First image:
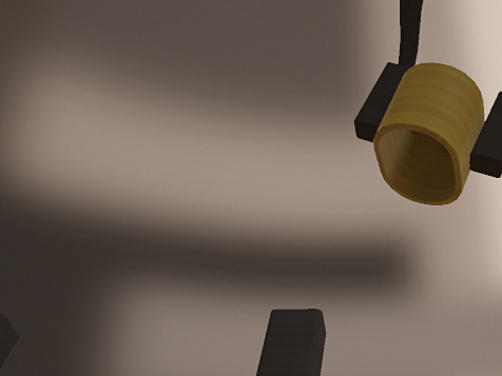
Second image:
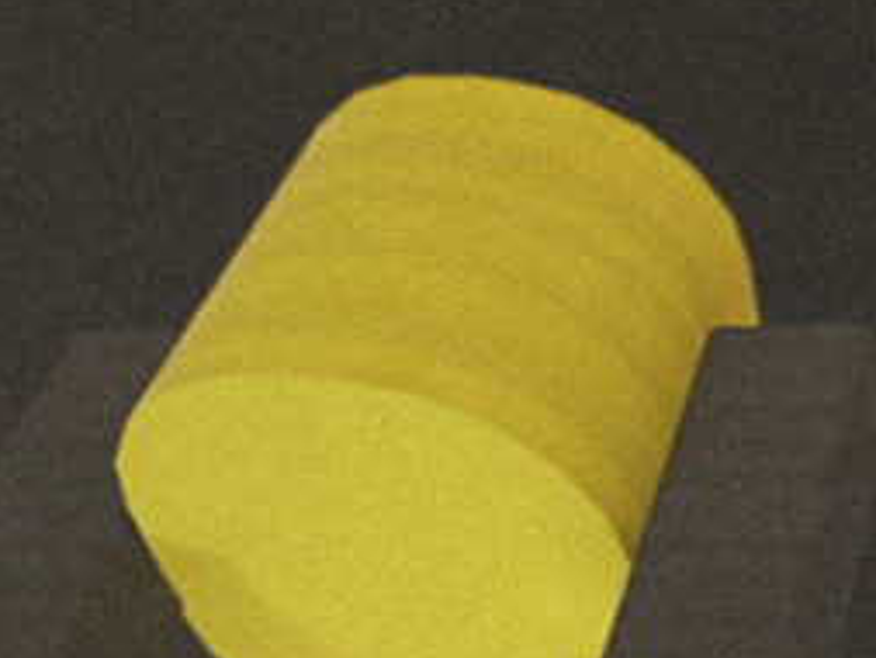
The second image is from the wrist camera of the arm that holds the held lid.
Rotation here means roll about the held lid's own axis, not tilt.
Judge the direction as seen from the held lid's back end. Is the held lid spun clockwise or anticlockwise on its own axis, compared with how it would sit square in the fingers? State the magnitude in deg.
Clockwise, 7°
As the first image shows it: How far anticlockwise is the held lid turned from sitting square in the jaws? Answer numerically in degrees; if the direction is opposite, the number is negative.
7
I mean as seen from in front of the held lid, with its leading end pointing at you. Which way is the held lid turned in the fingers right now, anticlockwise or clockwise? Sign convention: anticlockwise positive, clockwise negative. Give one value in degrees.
7
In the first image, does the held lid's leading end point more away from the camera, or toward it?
Toward
